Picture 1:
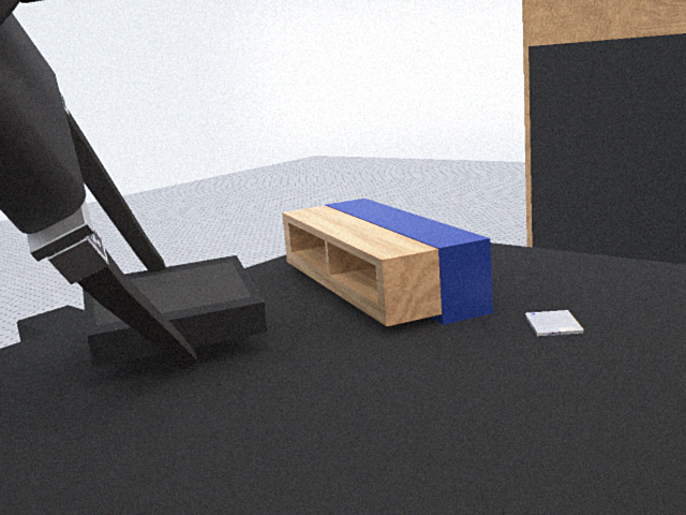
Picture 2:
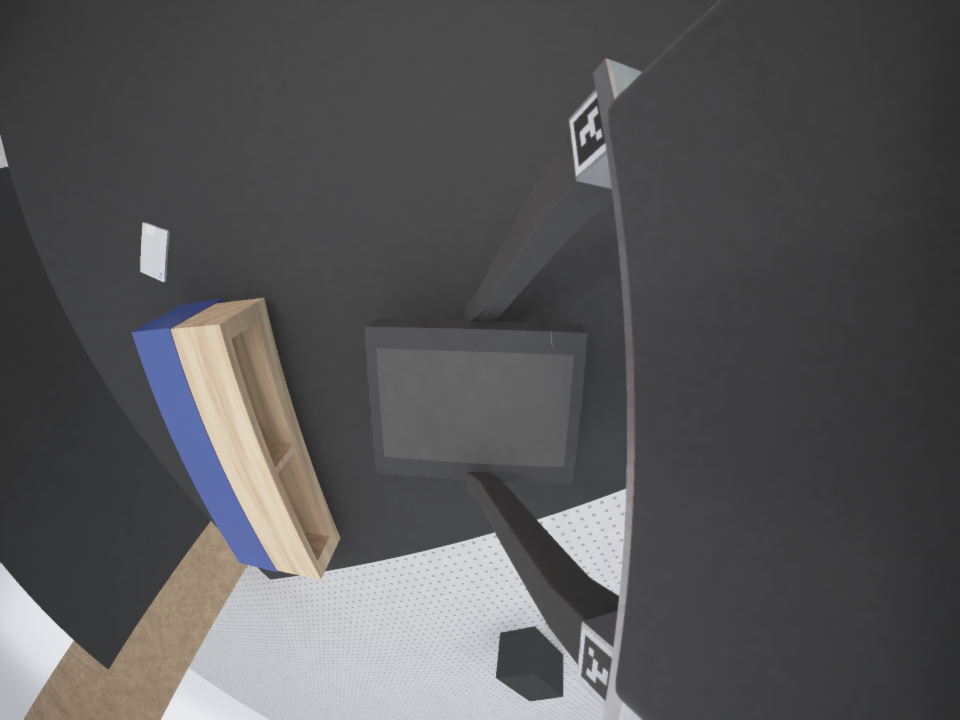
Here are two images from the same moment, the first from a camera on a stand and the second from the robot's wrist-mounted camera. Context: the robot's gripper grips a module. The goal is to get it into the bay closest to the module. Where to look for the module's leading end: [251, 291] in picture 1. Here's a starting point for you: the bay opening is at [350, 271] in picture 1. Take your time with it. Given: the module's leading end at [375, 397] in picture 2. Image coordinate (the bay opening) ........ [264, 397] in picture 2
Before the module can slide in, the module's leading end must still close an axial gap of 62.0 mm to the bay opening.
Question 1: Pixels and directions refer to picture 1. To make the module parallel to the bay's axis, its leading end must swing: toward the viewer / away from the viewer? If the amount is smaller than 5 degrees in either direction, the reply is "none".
none
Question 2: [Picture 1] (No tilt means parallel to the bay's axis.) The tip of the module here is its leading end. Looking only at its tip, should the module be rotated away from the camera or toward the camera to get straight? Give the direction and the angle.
Away from the camera, 4°
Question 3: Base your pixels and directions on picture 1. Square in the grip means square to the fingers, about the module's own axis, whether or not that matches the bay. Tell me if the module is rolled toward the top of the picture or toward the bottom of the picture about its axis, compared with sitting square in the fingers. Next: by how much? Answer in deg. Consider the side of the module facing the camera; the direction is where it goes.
up, 20 degrees
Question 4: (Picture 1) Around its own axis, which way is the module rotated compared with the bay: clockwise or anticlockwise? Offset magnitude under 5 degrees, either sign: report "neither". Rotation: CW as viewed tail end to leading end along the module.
clockwise
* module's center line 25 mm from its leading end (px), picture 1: [207, 299]
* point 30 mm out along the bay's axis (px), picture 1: [303, 280]
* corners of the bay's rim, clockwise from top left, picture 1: [326, 241], [375, 265], [378, 304], [330, 275]
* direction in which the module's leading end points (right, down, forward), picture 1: [0.94, -0.17, 0.29]
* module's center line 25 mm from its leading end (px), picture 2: [430, 400]
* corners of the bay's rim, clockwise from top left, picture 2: [231, 339], [257, 321], [293, 443], [275, 467]
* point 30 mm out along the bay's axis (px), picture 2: [314, 398]
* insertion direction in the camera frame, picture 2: [-0.99, 0.02, 0.13]
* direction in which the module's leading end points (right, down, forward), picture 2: [-1.00, -0.04, 0.09]
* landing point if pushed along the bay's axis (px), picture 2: [264, 395]
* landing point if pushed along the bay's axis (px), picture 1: [351, 271]
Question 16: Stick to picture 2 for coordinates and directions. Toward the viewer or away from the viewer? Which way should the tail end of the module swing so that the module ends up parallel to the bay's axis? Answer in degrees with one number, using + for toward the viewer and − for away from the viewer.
+2
